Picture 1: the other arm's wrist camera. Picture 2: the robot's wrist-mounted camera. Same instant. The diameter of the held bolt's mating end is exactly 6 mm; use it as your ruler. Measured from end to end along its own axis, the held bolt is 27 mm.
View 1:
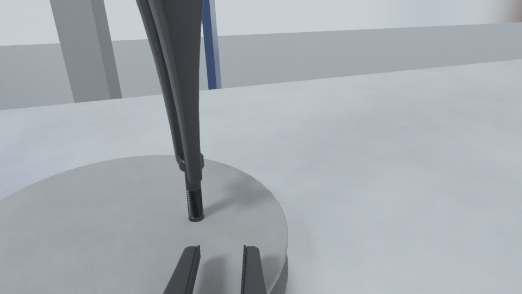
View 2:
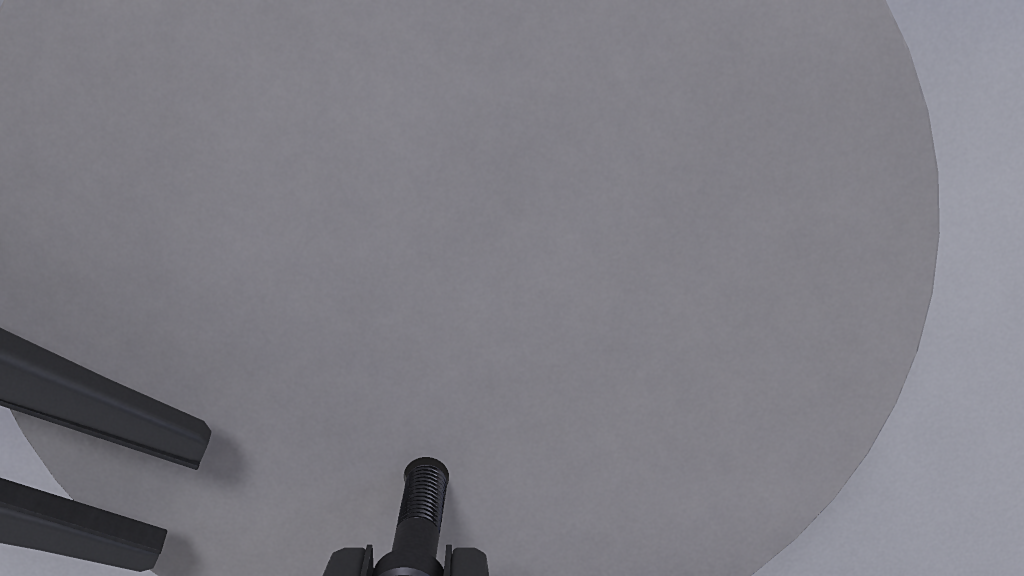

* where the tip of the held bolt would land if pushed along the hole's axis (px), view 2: (427, 476)
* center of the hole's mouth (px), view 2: (426, 476)
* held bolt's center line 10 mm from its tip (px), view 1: (194, 193)
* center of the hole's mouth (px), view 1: (196, 217)
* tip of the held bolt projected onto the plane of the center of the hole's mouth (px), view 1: (196, 217)
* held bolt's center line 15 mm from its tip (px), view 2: (415, 543)
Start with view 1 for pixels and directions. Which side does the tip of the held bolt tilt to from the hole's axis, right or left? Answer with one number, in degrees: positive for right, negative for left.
-1.7
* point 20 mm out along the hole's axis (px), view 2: (417, 558)
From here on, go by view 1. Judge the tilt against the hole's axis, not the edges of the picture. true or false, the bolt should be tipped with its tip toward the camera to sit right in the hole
true
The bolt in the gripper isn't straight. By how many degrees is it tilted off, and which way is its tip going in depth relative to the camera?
2.0°, tip away from the camera
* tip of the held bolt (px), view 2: (426, 481)
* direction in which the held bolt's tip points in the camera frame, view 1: [0.00, 0.88, 0.47]
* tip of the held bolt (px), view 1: (195, 214)
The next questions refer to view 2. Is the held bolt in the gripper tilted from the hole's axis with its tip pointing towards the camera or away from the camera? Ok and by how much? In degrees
1.4 deg towards
